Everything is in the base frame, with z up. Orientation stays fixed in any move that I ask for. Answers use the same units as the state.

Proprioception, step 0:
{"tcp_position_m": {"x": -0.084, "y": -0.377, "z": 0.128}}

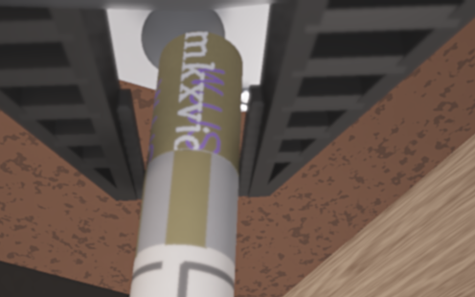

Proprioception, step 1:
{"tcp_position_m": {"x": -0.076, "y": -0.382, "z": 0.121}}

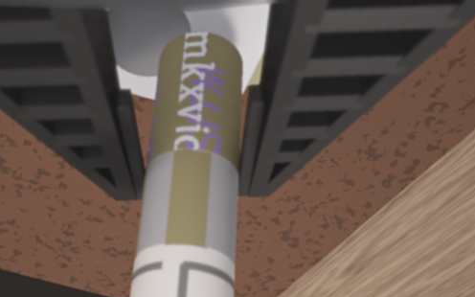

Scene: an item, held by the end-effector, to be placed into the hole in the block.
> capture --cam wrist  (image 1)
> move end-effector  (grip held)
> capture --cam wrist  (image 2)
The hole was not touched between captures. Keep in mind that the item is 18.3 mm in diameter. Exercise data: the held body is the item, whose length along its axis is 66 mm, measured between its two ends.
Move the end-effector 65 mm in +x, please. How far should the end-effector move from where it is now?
{"x": 0.065, "y": 0.000, "z": 0.000}
